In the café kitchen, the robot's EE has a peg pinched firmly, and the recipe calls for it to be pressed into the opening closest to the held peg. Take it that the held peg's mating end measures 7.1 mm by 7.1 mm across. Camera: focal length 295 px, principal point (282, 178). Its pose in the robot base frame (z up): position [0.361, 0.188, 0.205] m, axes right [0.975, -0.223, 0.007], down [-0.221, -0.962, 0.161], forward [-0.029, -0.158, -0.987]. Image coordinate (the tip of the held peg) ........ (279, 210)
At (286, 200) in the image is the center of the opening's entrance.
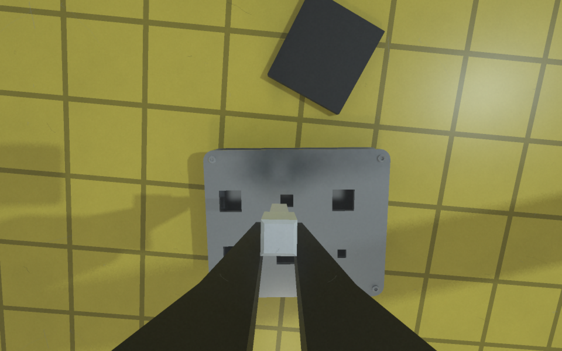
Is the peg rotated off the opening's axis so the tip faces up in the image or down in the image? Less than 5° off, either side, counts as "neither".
down
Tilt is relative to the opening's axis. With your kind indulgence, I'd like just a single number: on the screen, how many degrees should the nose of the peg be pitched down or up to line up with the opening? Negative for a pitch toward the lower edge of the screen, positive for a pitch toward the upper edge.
+9°
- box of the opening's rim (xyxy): [280, 194, 293, 207]
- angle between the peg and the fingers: 14°
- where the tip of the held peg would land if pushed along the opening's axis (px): (279, 195)
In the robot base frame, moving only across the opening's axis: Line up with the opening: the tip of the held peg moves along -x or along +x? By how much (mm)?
3.7 mm +x
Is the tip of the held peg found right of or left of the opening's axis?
left
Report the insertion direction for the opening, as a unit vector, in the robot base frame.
[0.00, 0.00, -1.00]
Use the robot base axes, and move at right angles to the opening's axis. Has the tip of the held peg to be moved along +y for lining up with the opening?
no
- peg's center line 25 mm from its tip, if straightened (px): (278, 227)
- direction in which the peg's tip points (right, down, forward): [-0.01, -0.01, 1.00]
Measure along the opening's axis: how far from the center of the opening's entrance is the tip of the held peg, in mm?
Hard to tell when looking along the axis: roughly 29 to 48 mm. A look from the side would settle it.
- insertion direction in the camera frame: [-0.01, -0.16, 0.99]
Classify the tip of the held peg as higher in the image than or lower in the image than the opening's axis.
higher
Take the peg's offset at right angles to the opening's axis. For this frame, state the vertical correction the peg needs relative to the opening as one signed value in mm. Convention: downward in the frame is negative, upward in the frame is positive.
-3.6 mm
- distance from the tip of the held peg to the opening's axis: 5.8 mm
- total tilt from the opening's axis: 9°
